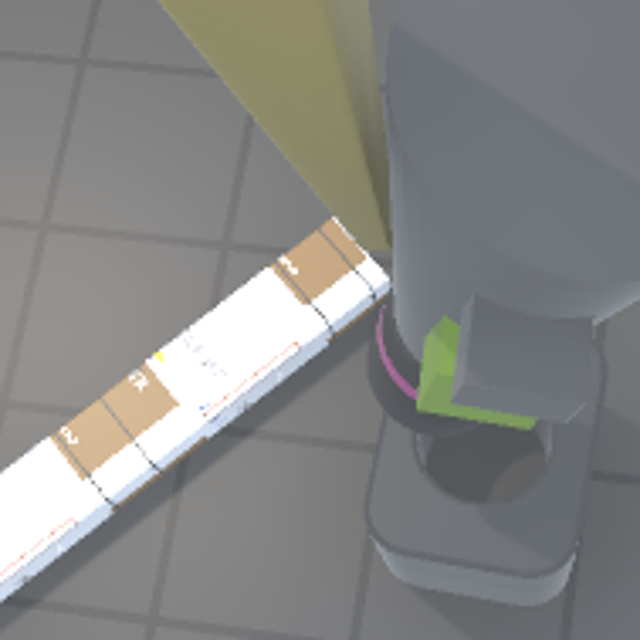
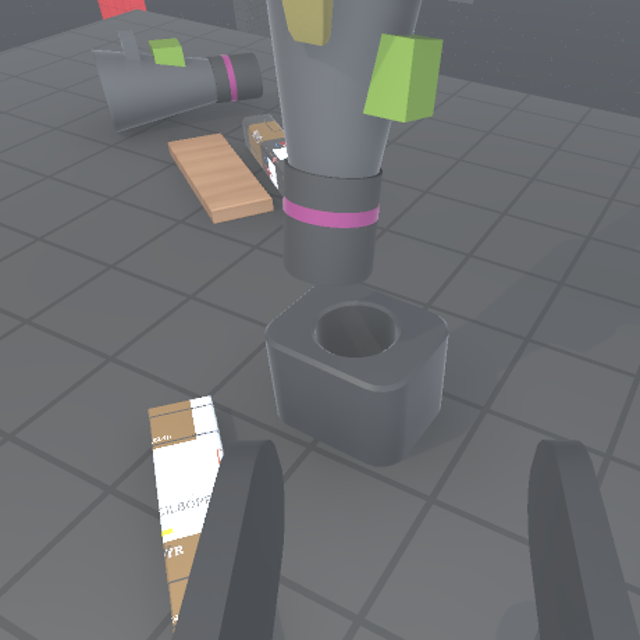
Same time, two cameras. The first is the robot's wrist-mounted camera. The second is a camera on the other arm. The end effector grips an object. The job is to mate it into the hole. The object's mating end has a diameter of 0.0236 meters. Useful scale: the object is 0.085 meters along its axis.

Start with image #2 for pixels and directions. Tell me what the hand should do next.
Tilt the object's top 6° left and 12° closer to the camera, pivoting on its leading end. Move the object 7.0 mm right and 4.9 mm farther from the camera. Then guide it straight in.
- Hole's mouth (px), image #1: (484, 435)
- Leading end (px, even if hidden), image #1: (436, 369)
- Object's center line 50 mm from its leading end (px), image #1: (508, 240)
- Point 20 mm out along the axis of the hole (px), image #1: (482, 401)
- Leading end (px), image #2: (328, 269)
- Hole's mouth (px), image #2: (356, 327)
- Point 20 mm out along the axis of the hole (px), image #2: (354, 270)
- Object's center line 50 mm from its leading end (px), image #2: (340, 52)
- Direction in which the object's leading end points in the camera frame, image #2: [-0.12, 0.82, 0.56]
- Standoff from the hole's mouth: 24.0 mm
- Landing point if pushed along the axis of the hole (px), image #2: (332, 339)
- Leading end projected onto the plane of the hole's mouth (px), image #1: (444, 414)
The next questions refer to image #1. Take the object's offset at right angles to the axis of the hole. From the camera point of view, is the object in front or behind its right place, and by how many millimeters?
Behind, 5.1 mm
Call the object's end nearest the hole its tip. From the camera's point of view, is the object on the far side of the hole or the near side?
The far side
